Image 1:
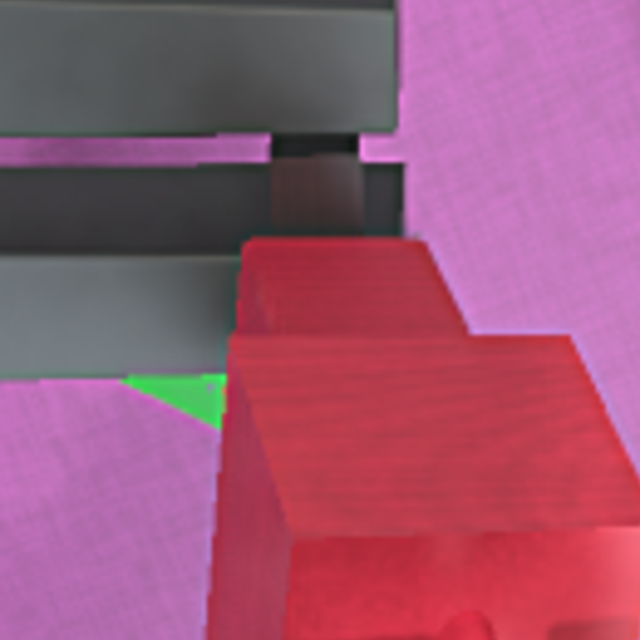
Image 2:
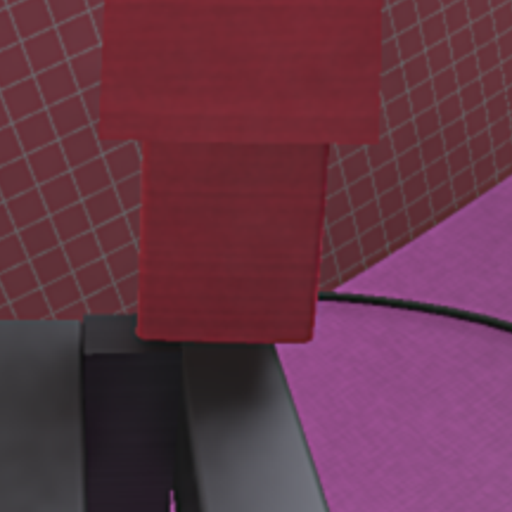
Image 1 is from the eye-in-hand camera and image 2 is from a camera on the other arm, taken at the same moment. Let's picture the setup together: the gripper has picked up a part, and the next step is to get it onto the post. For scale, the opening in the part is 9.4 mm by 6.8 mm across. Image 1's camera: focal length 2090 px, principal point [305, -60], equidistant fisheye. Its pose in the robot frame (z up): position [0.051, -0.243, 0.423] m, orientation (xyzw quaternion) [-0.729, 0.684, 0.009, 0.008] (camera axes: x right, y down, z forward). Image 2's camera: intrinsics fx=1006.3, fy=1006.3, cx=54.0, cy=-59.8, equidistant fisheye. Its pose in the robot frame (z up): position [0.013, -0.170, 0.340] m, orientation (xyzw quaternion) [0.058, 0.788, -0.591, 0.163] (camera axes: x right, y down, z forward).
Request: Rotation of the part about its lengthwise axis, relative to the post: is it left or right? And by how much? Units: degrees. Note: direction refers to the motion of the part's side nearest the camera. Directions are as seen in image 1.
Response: right, 7 deg
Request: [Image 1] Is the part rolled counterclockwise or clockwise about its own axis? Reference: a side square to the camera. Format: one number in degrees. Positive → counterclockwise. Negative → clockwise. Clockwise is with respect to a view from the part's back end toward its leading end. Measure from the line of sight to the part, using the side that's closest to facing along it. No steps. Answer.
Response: -23
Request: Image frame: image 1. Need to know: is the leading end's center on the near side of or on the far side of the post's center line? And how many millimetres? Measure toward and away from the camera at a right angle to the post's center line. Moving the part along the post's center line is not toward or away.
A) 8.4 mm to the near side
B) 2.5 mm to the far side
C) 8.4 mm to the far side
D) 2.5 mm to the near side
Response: C
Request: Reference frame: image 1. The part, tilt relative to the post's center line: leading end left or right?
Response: left
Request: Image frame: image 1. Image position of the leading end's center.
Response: [326, 338]
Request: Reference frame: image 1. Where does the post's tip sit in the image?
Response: [317, 215]
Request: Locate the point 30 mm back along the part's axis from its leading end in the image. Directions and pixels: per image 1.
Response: [421, 597]
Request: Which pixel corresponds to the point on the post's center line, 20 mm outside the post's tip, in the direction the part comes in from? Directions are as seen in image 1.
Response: [317, 363]
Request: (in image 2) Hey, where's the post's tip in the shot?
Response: [131, 332]
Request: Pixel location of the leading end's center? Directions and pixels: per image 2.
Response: [224, 312]
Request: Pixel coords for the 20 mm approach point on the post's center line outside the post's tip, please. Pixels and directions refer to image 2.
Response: [136, 139]
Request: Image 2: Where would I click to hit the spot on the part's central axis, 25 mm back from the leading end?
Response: [236, 45]
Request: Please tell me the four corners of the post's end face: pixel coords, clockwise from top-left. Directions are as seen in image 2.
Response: [83, 314], [175, 312], [182, 351], [84, 353]
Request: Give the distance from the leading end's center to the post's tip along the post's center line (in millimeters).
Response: 1.8 mm
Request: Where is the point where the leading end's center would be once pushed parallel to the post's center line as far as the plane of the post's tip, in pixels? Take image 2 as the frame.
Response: [222, 327]
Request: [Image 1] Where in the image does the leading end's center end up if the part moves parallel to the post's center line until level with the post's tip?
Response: [326, 325]
